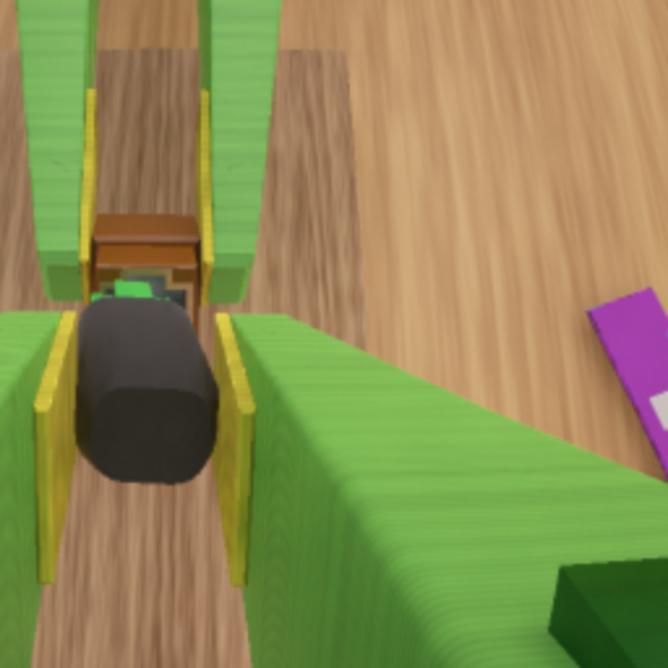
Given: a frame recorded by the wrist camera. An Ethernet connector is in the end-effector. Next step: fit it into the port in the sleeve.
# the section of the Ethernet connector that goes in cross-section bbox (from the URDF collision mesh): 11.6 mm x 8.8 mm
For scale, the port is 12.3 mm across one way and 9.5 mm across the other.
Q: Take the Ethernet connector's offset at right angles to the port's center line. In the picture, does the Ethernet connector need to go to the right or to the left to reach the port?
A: It needs to go to the right.
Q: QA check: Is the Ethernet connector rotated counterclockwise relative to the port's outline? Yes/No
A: No
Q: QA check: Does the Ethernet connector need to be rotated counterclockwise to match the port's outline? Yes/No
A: Yes
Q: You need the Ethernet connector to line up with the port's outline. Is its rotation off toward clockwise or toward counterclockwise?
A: It's off toward clockwise.
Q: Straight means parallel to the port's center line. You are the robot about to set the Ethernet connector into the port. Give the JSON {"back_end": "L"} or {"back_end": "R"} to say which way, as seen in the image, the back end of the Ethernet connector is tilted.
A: {"back_end": "R"}
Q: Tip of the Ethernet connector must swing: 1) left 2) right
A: 2
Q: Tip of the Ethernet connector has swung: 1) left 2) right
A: 1
